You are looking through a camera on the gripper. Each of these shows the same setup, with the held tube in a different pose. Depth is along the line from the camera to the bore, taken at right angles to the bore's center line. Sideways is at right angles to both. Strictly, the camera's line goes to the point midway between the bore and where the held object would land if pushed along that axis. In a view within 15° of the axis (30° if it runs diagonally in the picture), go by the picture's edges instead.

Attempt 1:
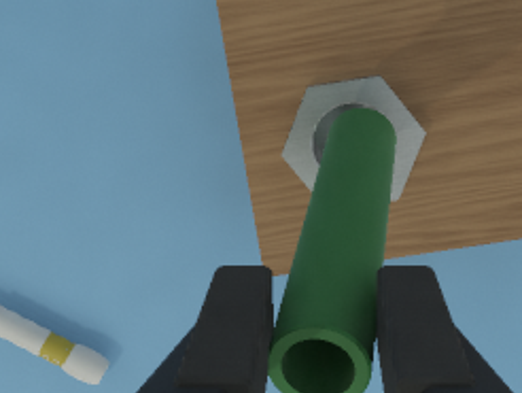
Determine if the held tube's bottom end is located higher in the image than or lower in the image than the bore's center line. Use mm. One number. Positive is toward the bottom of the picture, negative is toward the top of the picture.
-3
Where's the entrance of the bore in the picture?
[353, 144]

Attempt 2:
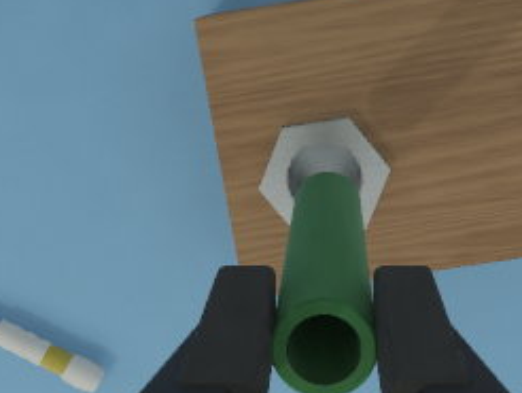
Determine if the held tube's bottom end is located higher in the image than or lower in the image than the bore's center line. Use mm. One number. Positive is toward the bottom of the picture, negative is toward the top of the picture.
-1
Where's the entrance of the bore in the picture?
[324, 179]

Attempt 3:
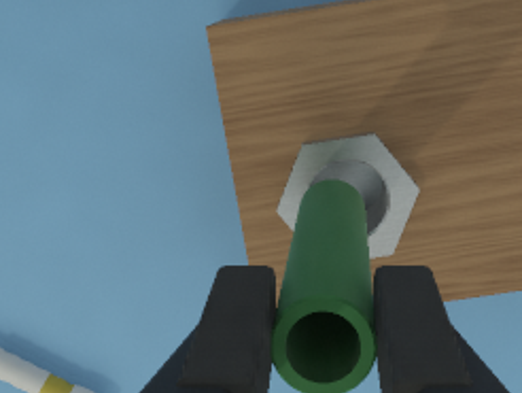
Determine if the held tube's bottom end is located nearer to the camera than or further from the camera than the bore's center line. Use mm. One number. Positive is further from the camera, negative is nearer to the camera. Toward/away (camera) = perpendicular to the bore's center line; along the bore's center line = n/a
0
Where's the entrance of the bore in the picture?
[347, 200]

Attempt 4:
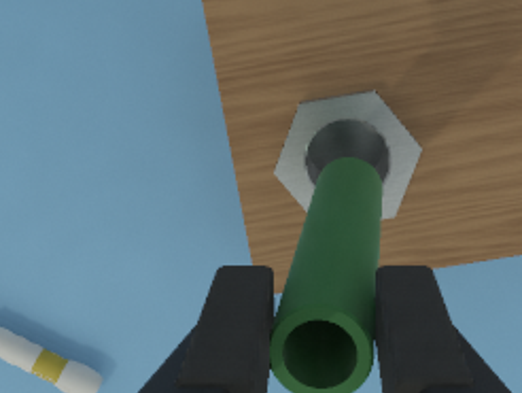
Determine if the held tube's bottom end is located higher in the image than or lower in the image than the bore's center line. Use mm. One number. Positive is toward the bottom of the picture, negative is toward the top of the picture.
6
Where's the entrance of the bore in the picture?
[347, 161]

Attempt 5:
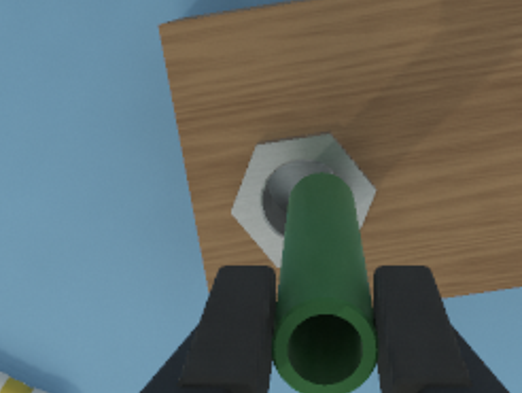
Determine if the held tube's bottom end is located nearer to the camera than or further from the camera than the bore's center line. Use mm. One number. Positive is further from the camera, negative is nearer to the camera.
-1
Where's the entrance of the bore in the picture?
[303, 201]

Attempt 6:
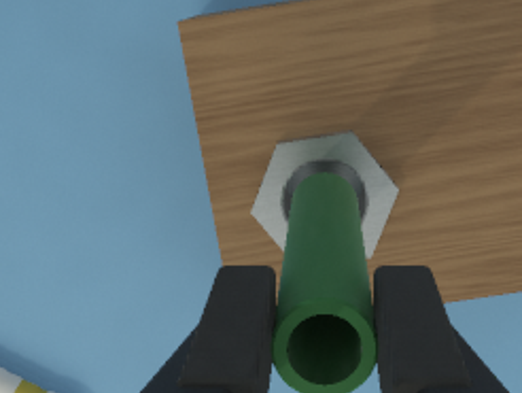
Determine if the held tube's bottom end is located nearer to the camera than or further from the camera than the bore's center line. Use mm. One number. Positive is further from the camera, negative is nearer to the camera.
0
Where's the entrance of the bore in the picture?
[324, 201]

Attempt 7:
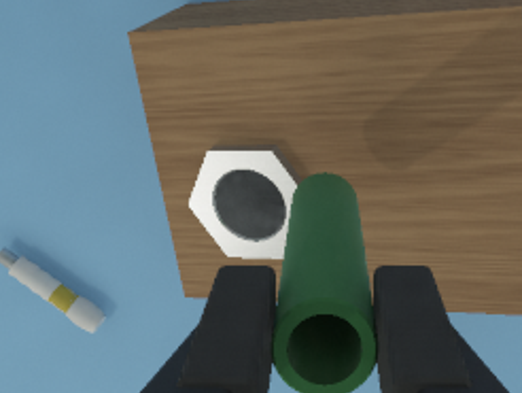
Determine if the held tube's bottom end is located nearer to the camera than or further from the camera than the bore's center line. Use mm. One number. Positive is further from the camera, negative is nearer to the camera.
-23
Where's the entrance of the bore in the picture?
[248, 205]

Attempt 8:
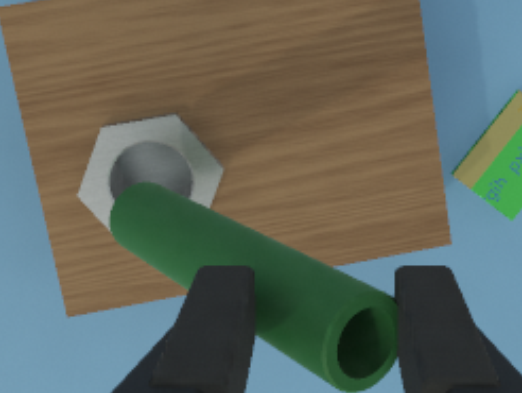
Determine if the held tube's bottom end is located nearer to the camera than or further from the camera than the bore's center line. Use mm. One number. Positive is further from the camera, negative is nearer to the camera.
2
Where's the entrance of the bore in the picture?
[151, 182]
